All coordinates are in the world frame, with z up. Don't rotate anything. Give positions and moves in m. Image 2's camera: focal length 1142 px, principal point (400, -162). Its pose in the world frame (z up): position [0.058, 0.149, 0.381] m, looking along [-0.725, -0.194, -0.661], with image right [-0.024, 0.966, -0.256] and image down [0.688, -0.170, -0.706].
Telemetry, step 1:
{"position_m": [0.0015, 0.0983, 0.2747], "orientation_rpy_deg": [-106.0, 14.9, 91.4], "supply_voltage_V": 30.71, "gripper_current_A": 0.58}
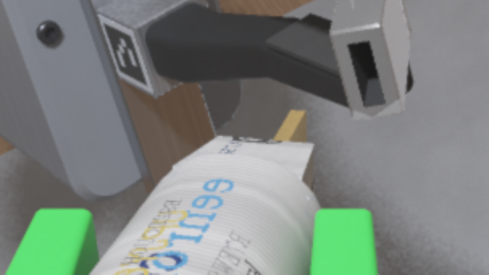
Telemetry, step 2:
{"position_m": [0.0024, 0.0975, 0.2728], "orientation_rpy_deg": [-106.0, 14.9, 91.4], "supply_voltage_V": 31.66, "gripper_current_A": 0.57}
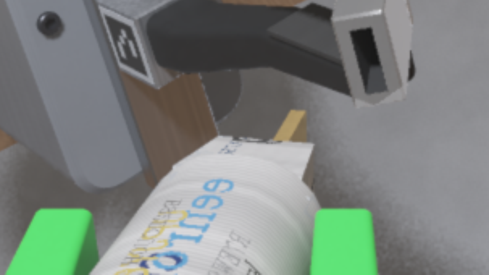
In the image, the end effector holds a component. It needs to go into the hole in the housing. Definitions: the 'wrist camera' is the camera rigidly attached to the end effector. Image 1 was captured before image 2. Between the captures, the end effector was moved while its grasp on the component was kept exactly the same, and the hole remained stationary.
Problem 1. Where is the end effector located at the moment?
[0.0024, 0.0975, 0.2728]
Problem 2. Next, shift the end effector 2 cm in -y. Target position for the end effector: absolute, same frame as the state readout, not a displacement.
[0.0024, 0.0775, 0.2728]
